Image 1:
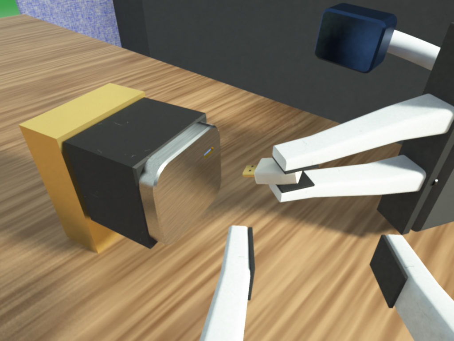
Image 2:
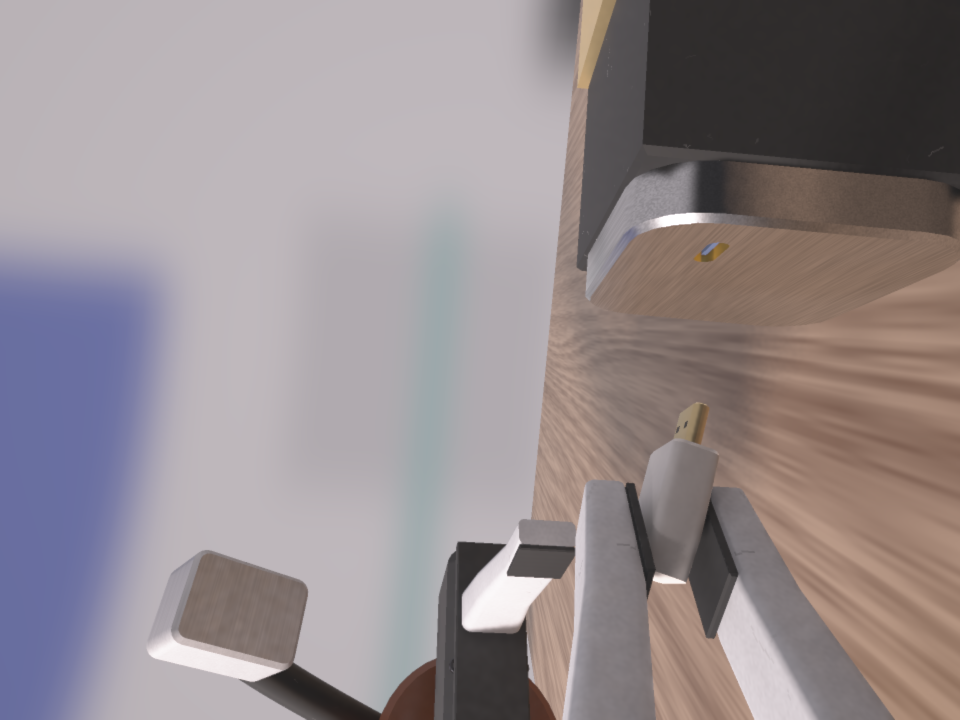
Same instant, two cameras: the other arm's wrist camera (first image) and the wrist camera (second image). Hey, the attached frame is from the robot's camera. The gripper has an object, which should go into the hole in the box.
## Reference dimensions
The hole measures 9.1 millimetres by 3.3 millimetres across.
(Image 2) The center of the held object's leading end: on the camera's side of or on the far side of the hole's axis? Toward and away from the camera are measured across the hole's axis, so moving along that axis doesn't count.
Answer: far side
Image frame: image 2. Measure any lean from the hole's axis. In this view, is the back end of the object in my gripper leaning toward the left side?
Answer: Yes
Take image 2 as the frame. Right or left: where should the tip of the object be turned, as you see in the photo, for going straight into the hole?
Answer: left
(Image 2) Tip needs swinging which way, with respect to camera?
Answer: Toward the camera.
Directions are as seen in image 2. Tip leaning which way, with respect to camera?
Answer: Away from the camera.
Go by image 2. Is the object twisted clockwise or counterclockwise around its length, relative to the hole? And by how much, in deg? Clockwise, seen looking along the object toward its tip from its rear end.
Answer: 0°
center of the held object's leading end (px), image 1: (245, 170)
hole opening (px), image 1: (208, 152)
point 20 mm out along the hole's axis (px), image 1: (243, 163)
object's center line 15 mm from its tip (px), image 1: (275, 170)
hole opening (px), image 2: (710, 252)
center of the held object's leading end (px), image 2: (694, 409)
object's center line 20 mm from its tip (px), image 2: (663, 536)
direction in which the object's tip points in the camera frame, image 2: [0.32, -0.89, 0.31]
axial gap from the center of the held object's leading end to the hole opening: 24 mm
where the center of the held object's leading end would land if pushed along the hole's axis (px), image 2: (699, 262)
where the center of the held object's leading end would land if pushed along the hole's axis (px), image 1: (203, 157)
